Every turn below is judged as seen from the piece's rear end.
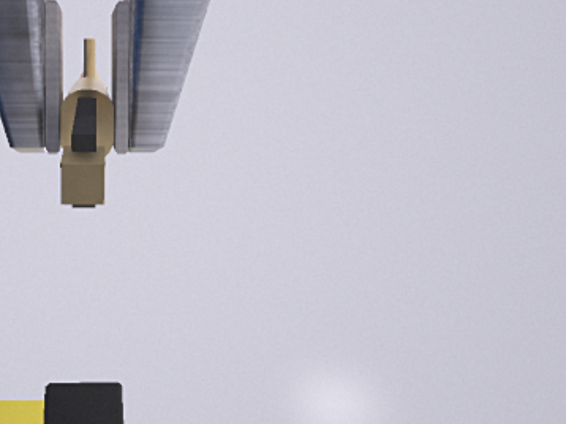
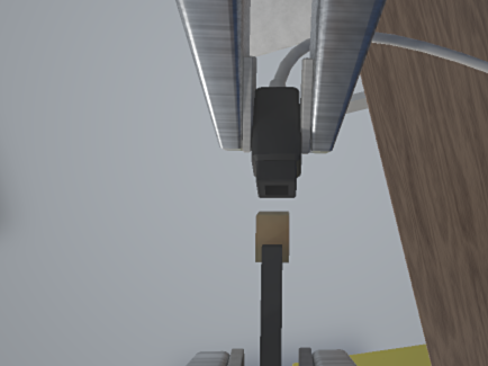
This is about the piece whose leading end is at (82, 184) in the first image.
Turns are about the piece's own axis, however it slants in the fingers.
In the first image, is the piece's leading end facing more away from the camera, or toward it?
Toward
